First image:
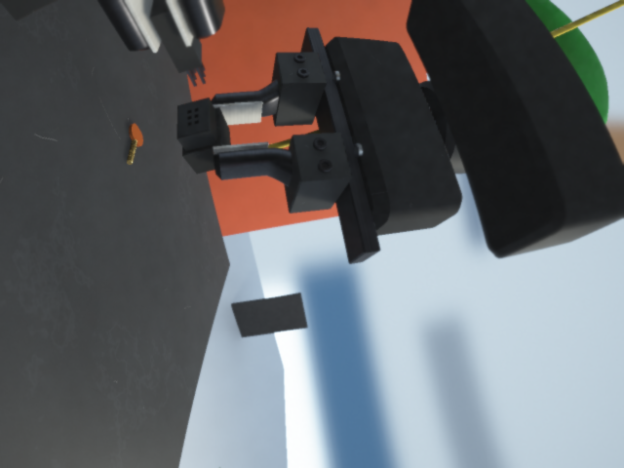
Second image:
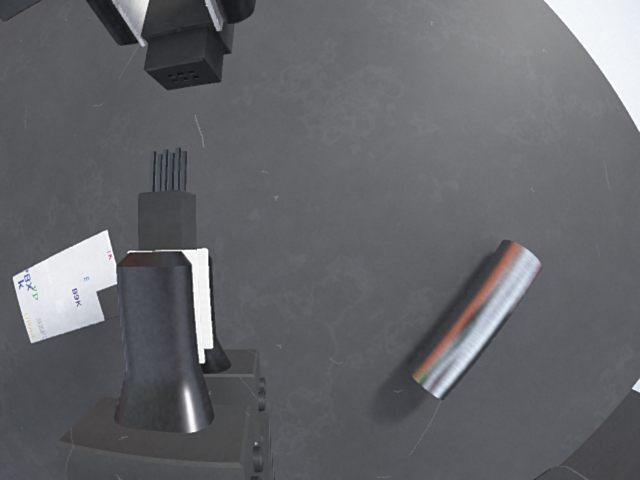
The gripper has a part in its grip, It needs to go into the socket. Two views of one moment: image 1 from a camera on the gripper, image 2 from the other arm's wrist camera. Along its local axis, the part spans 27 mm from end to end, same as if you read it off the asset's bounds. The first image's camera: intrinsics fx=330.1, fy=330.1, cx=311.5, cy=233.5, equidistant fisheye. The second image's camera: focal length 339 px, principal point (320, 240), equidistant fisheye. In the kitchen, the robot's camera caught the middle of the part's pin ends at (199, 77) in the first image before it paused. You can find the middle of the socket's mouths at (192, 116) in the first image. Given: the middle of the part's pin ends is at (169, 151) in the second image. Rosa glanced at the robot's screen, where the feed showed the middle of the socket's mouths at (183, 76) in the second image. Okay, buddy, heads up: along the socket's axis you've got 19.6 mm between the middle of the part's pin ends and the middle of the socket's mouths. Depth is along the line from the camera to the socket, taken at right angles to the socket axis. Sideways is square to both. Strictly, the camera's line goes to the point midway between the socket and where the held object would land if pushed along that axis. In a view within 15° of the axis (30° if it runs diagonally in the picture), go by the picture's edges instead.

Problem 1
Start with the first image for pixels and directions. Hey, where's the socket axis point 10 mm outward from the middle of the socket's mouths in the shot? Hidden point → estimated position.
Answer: (182, 98)
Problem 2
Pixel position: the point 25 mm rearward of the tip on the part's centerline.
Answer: (167, 8)
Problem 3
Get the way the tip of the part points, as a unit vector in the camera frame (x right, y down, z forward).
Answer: [0.03, 0.25, 0.97]
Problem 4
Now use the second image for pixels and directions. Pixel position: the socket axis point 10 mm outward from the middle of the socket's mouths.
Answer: (179, 118)
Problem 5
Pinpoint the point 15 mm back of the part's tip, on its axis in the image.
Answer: (167, 235)
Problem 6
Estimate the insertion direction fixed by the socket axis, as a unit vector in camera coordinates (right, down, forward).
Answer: [-0.02, -1.00, 0.00]
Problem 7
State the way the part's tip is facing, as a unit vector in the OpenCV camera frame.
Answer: [-0.02, -1.00, -0.01]
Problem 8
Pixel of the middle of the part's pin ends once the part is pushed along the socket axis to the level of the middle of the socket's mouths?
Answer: (178, 56)
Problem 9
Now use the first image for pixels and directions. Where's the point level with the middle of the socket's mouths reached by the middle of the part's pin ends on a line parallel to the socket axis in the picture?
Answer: (218, 117)
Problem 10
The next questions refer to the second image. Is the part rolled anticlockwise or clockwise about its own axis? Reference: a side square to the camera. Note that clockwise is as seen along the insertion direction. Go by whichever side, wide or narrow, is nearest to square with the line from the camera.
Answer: Anticlockwise
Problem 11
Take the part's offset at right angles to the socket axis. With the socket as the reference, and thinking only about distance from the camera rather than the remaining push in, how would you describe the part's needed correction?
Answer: Further from the camera
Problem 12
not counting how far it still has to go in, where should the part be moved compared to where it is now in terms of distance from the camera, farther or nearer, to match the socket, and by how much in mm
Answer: farther, 9.0 mm
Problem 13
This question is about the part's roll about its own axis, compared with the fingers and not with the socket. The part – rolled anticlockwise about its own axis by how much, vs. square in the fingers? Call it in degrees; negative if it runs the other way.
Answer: +10.6
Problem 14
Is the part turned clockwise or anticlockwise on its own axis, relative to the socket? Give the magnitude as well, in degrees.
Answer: Anticlockwise, 1.0°
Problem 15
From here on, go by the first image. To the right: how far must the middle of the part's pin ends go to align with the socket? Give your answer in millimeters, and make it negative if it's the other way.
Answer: -7.2
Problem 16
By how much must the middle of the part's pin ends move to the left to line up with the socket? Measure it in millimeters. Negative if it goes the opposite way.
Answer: +7.2
